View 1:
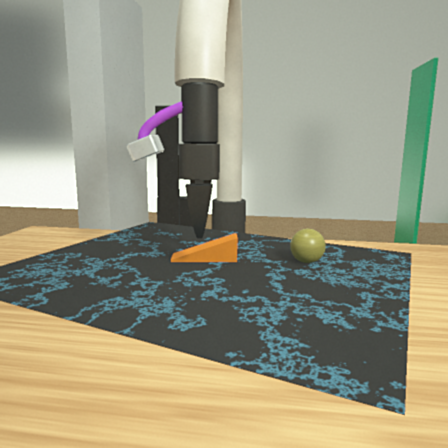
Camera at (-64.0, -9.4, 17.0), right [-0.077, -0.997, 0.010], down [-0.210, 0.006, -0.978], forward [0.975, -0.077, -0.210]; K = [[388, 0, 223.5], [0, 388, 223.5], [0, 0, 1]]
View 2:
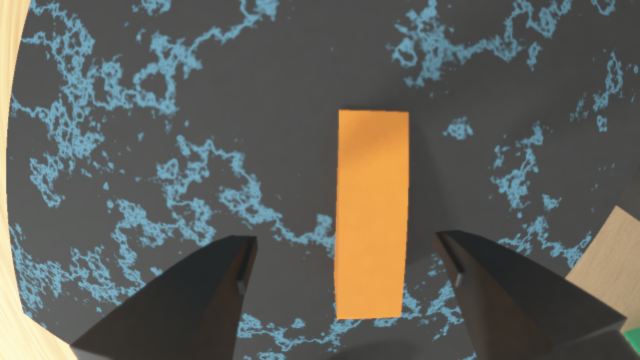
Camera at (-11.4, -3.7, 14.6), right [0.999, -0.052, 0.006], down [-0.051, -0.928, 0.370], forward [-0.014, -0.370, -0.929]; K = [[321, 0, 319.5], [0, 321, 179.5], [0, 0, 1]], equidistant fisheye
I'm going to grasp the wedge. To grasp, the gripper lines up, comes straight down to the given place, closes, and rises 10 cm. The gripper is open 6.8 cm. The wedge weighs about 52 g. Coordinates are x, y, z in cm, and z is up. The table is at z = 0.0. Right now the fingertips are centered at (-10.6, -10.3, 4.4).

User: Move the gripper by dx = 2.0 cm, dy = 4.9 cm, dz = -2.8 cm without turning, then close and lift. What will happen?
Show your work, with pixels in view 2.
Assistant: Open fingertips: (304, 97) and (463, 100)
Their height above the table: 1.7 cm
Way in: clear.
Between the pads: nothing. They close 4.5 cm to the side of it.
Answer: The fingers miss it, and close on air.

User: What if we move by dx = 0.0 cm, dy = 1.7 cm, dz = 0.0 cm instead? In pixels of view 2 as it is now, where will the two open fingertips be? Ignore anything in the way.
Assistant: (251, 202) and (437, 198)

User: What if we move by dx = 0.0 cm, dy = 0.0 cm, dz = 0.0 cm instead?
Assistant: (257, 242) and (433, 237)

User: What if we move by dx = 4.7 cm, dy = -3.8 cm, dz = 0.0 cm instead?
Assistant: (376, 307) and (509, 291)

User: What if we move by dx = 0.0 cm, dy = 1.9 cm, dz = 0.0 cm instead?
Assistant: (250, 195) and (438, 192)

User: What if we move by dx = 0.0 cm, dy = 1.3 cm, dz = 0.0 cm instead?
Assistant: (252, 211) and (436, 207)
